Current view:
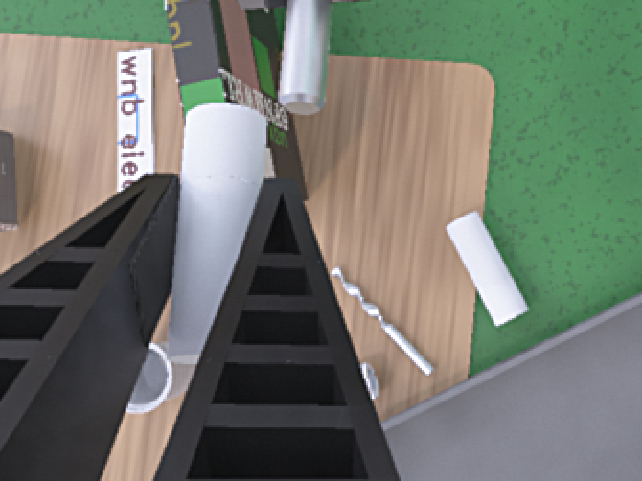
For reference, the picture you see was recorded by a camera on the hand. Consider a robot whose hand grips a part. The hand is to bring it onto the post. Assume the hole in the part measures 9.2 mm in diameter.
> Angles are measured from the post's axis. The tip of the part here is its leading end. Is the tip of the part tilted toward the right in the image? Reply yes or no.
no

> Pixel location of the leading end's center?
(227, 119)

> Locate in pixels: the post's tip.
(301, 108)

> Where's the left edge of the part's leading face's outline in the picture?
(186, 116)

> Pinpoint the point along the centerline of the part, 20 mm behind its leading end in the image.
(220, 224)

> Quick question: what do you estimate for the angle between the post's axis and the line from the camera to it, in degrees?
67

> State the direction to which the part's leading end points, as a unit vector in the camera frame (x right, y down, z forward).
[-0.04, -0.94, 0.33]

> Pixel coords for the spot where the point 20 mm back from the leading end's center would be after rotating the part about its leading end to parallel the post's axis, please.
(215, 225)

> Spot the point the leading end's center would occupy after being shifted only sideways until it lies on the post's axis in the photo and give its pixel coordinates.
(300, 123)

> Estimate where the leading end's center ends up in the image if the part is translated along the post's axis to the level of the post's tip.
(229, 103)
